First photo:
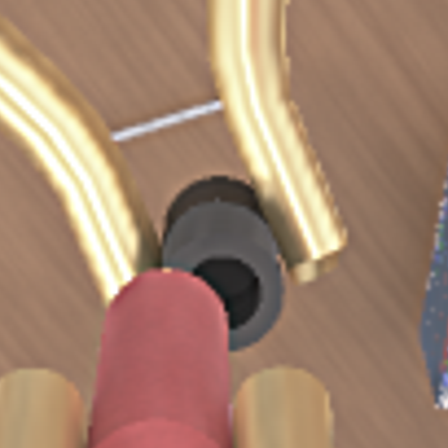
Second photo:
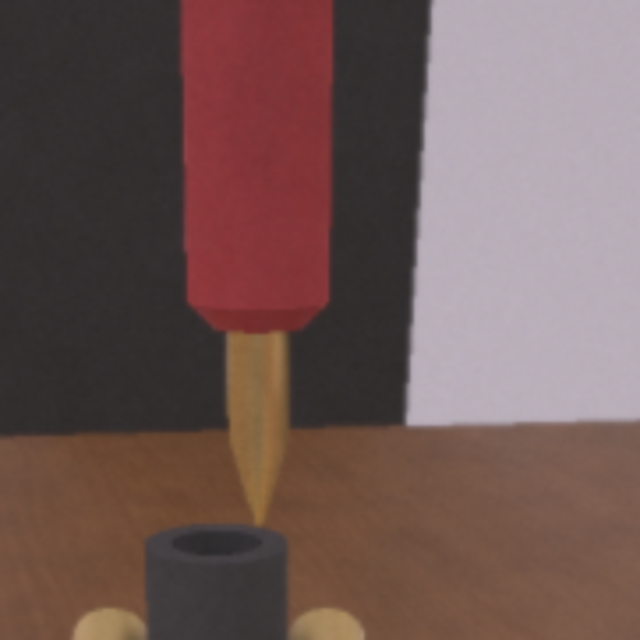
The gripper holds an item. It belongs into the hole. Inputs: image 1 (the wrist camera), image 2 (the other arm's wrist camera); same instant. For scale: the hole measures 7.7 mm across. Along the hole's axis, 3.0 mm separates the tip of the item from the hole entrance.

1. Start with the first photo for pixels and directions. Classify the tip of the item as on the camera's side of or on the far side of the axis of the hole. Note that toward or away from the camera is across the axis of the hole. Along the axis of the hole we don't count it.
camera's side

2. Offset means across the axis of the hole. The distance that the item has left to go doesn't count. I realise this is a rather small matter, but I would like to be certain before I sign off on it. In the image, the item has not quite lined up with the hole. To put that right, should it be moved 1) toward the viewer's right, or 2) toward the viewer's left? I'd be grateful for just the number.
1

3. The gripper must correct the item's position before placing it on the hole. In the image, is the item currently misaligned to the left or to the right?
To the left

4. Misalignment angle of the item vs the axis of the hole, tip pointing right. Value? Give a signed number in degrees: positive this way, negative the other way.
0
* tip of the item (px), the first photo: (168, 271)
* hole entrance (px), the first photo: (222, 293)
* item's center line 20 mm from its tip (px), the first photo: (165, 336)
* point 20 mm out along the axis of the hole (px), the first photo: (225, 360)
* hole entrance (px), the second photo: (216, 542)
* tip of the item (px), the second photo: (259, 523)
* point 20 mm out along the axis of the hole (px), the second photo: (213, 301)
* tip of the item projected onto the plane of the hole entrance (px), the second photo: (259, 559)
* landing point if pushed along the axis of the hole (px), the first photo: (168, 262)
